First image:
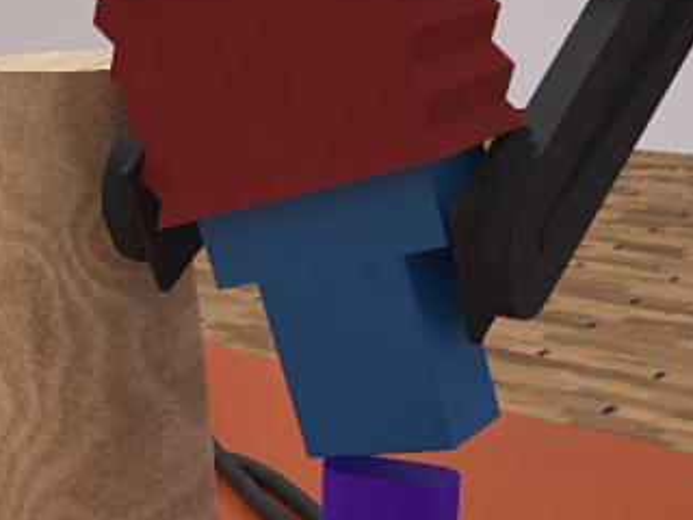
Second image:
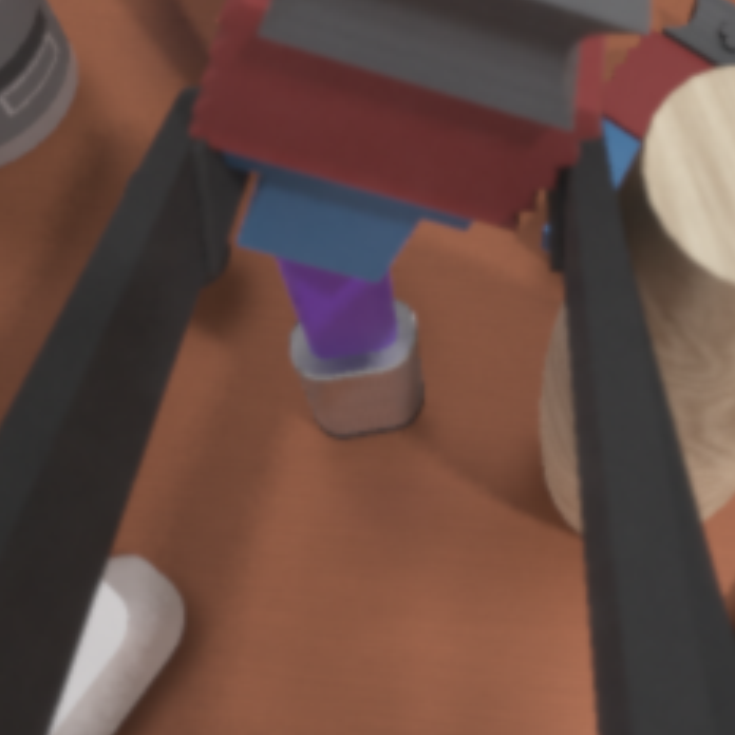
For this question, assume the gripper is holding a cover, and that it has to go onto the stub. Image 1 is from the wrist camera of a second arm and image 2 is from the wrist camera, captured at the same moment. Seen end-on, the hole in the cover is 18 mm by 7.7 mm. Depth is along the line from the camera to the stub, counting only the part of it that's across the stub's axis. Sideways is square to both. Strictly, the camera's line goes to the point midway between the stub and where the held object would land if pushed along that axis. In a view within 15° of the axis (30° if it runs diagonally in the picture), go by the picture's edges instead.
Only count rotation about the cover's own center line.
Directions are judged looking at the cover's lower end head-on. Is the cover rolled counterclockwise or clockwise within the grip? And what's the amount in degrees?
7.6° counterclockwise
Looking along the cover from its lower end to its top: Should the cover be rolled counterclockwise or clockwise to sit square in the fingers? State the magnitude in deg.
7.6° clockwise
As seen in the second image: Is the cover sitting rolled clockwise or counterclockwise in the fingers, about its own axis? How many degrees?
7.6° clockwise
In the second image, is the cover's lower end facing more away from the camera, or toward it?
Away
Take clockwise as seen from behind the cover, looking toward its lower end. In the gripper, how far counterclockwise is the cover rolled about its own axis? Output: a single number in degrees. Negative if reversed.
-7.6
